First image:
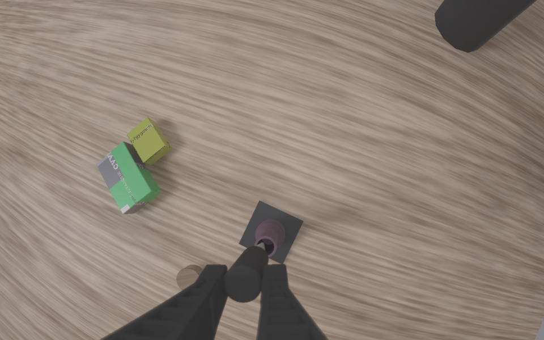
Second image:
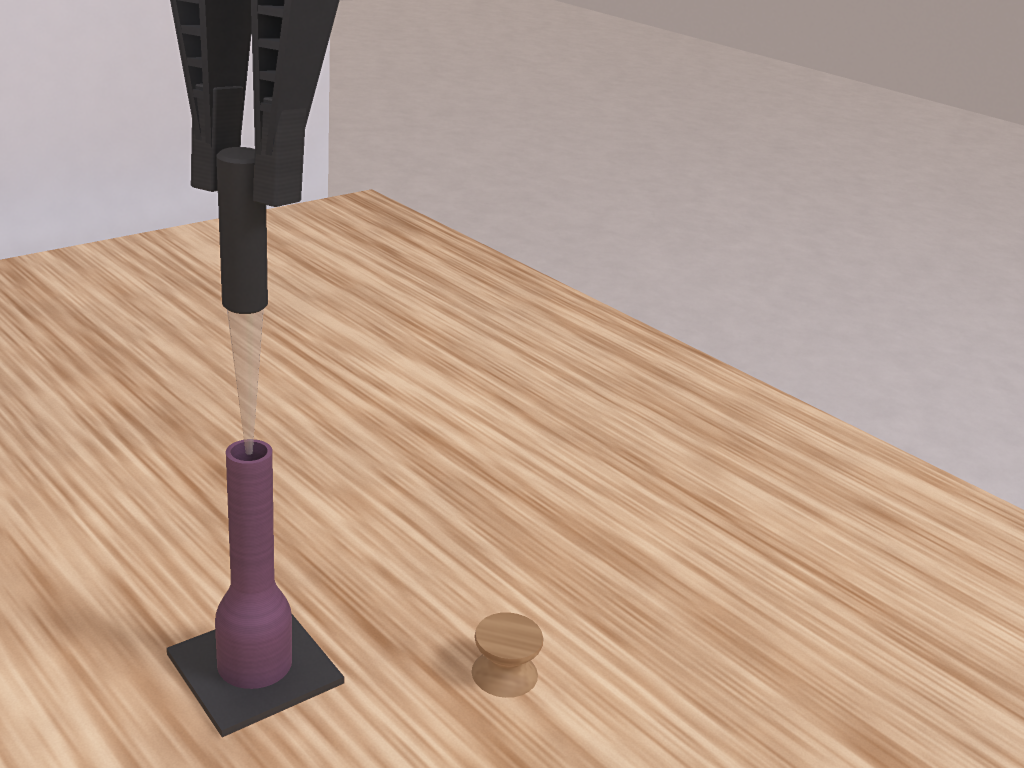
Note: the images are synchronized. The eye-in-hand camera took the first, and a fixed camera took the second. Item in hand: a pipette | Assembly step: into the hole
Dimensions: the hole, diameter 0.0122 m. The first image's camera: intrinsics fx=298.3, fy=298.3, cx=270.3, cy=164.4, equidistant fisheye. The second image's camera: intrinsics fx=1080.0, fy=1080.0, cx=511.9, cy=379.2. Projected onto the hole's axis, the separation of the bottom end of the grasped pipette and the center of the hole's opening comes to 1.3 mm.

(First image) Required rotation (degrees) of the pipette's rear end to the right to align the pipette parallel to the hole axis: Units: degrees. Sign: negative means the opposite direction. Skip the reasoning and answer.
0
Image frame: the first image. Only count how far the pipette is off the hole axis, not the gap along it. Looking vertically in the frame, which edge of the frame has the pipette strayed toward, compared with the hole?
The top edge
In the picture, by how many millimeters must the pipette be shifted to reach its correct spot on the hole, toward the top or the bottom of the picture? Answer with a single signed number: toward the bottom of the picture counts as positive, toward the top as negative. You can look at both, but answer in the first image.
+2.3 mm
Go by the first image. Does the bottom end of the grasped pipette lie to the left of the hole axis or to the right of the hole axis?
Left
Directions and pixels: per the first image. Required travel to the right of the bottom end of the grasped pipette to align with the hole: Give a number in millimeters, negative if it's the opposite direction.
1.9
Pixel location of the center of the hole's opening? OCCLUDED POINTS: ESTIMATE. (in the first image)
(265,247)
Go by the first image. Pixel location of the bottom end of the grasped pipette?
(262,244)
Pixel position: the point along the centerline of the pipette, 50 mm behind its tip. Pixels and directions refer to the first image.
(255,257)
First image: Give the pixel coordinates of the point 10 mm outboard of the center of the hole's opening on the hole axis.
(264,249)
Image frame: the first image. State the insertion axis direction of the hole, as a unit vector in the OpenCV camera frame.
[0.04, 0.12, 0.99]
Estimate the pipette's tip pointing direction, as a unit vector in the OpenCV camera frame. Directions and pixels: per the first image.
[0.04, 0.12, 0.99]
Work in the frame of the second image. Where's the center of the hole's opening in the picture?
(249,451)
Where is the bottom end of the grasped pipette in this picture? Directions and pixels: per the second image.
(249,452)
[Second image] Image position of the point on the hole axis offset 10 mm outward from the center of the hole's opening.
(248,426)
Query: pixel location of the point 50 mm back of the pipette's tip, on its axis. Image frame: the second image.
(245,318)
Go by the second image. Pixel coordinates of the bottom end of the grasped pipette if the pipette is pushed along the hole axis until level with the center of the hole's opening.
(249,455)
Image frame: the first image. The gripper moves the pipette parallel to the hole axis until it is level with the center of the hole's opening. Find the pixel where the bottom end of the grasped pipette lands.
(262,243)
